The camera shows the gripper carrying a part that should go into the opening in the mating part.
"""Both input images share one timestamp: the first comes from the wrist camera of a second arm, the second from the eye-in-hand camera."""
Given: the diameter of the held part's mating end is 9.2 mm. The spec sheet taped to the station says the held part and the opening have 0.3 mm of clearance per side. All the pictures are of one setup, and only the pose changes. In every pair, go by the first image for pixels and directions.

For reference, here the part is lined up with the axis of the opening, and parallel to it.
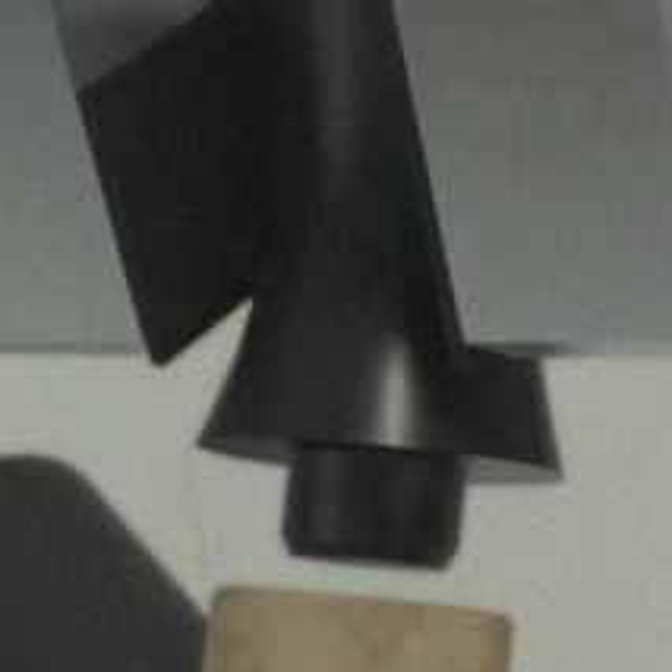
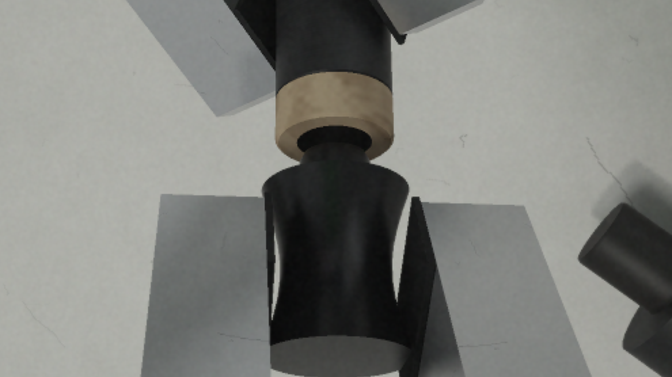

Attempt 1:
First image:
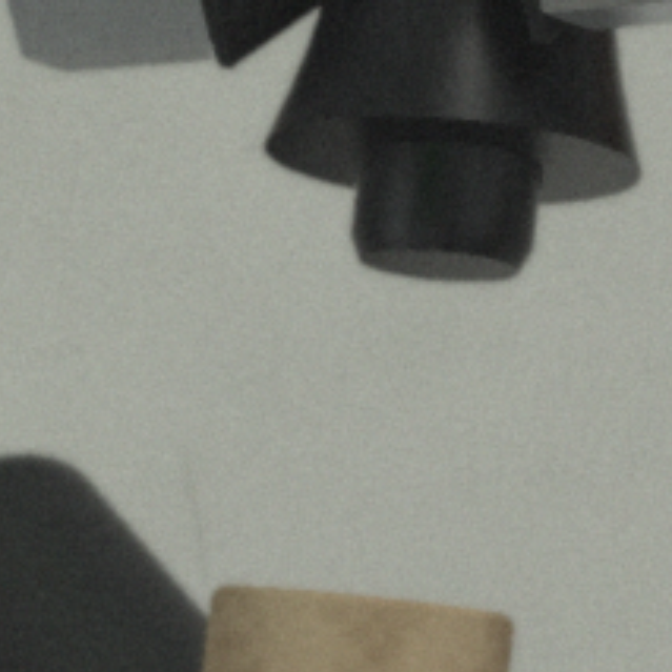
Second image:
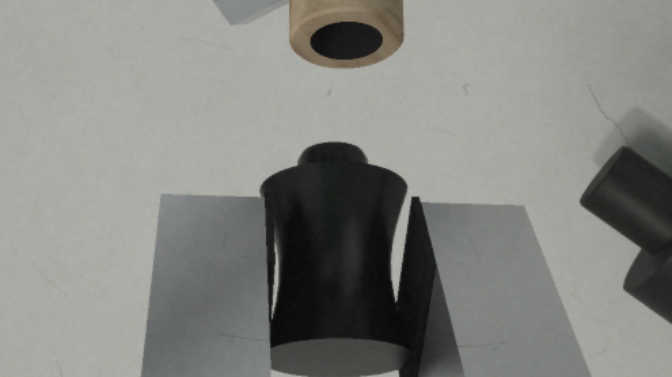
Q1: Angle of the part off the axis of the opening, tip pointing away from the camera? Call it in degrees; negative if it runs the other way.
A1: -1.0
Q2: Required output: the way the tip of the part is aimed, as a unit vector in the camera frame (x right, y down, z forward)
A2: [-0.11, 0.99, 0.05]

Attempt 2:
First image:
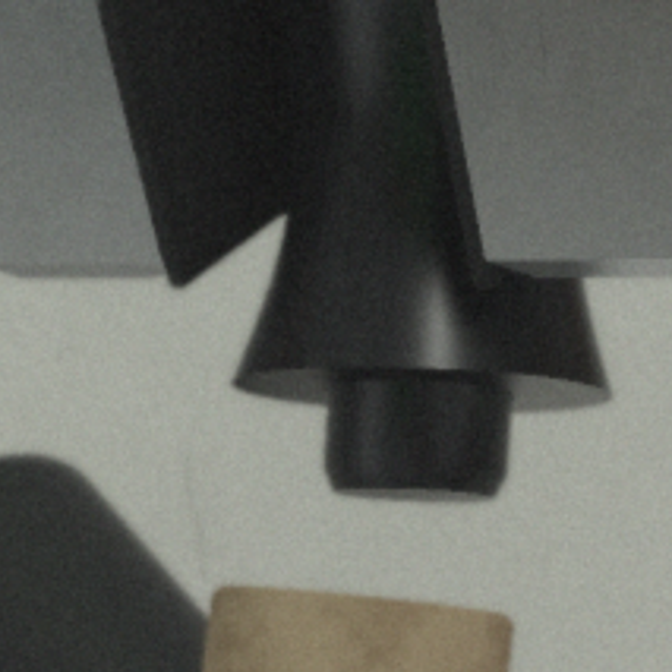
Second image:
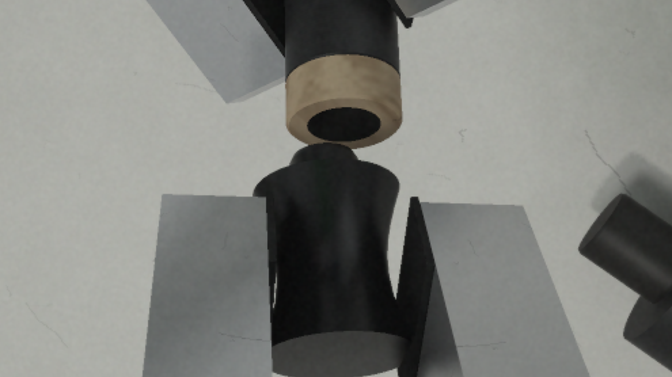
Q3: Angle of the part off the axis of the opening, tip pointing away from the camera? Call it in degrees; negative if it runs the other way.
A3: 0.0
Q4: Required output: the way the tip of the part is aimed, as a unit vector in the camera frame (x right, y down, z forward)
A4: [-0.05, 1.00, 0.06]

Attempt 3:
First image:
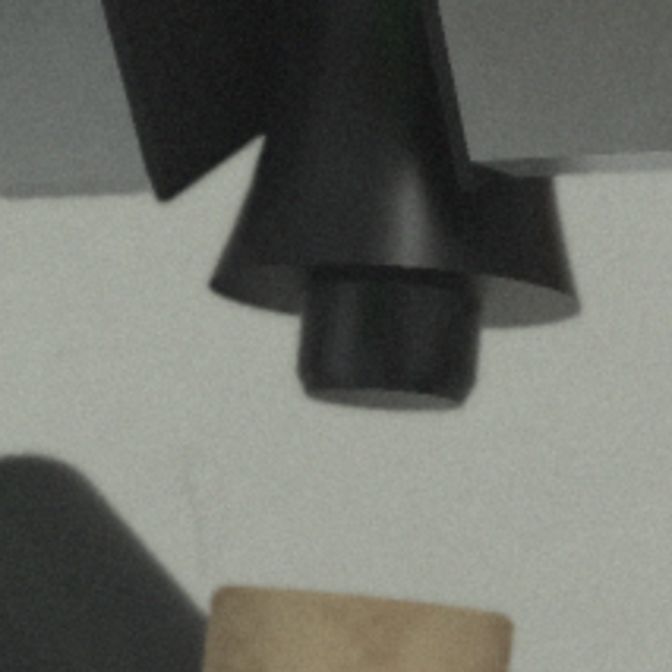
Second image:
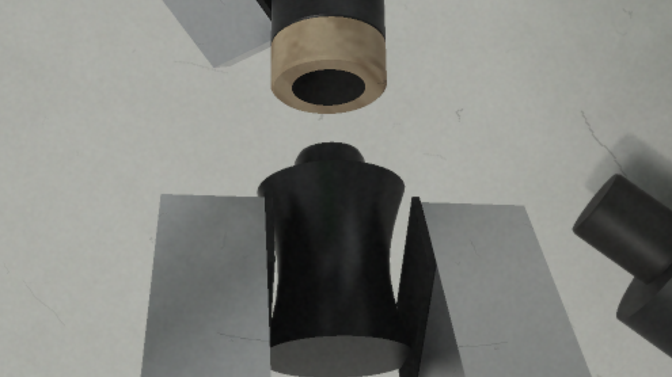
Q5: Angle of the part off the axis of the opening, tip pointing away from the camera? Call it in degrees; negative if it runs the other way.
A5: -0.8
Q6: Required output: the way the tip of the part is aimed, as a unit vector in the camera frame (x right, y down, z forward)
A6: [-0.09, 0.99, 0.05]

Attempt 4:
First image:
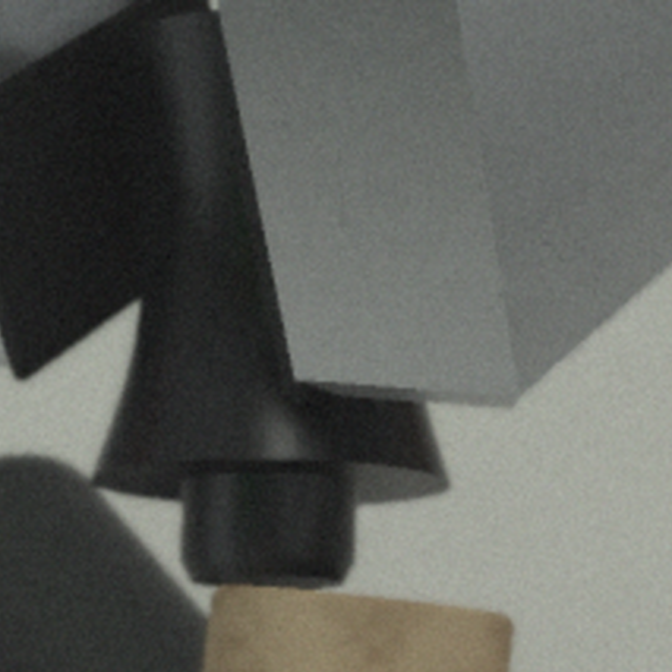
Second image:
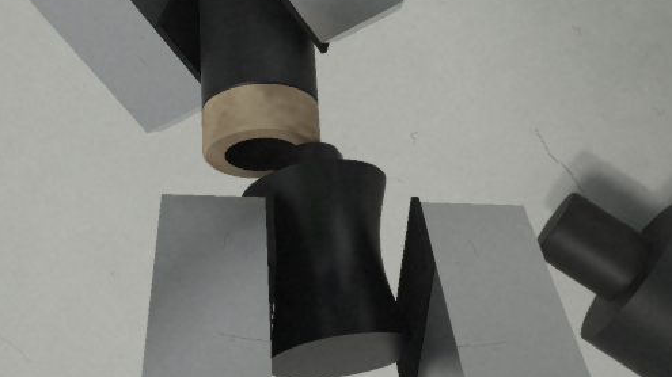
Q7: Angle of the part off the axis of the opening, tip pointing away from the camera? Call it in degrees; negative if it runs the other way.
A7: -3.1
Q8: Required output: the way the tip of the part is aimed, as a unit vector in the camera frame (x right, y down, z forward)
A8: [-0.03, 1.00, 0.01]
